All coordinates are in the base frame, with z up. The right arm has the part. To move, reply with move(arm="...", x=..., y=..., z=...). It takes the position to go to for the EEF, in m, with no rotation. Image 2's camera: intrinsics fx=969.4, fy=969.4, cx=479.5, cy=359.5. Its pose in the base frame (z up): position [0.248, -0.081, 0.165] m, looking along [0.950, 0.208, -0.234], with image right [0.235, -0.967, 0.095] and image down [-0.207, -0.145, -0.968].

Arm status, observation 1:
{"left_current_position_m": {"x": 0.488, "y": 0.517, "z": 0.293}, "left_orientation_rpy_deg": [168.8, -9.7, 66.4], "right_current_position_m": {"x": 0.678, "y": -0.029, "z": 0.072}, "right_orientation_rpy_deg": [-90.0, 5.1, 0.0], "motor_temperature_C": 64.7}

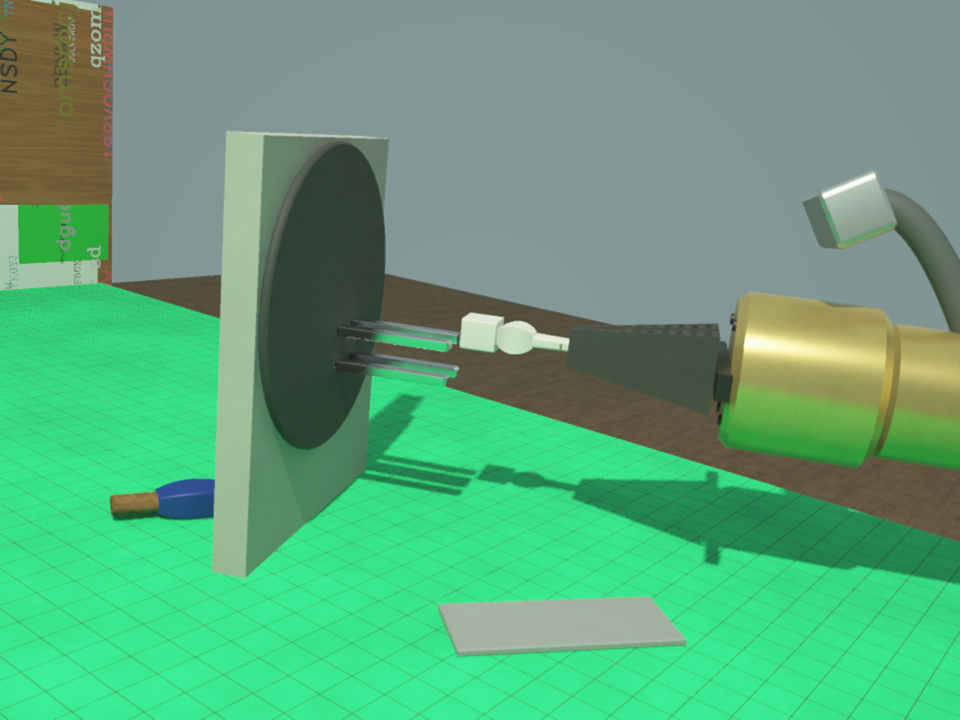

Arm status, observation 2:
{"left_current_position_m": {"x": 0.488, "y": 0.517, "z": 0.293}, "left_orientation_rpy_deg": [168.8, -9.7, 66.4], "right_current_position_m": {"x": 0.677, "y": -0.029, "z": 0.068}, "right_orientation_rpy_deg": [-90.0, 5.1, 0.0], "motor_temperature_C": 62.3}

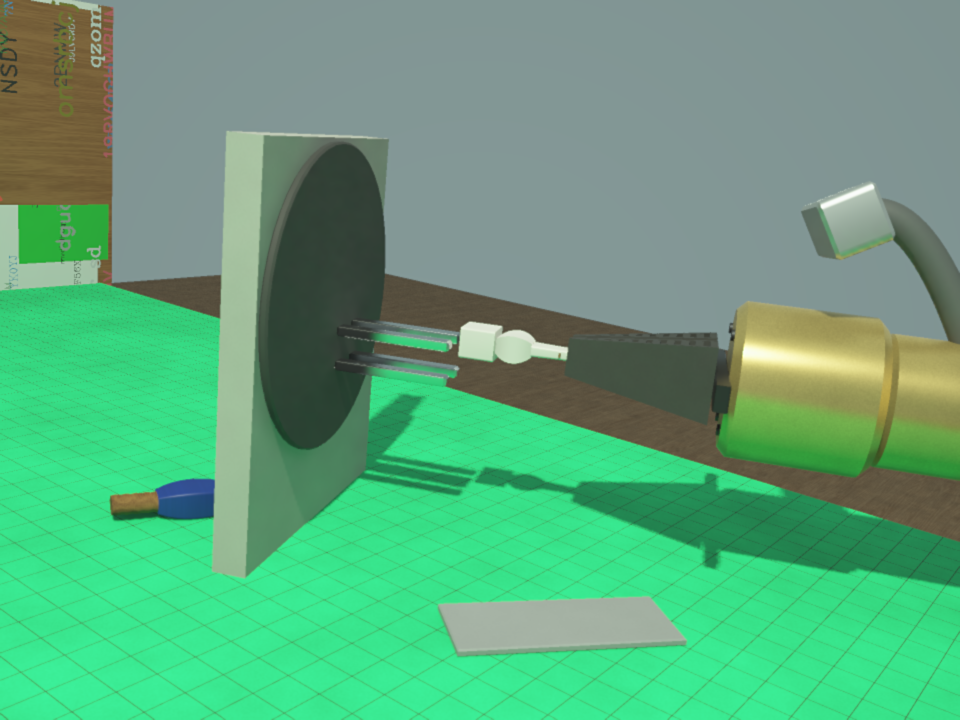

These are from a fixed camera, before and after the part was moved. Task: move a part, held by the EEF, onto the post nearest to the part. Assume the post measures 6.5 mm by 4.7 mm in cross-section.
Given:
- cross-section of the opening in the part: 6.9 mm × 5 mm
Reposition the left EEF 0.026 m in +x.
move(arm="left", x=0.514, y=0.517, z=0.293)
